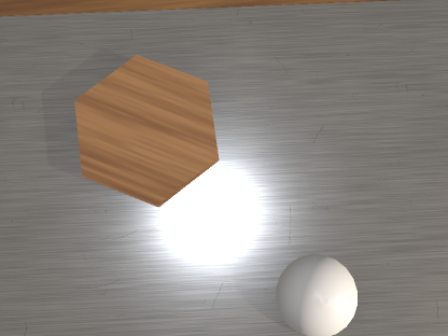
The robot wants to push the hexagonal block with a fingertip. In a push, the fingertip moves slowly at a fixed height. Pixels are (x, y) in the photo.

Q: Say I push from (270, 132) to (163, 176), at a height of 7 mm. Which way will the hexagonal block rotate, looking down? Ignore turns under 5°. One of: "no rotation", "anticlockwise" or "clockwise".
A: clockwise
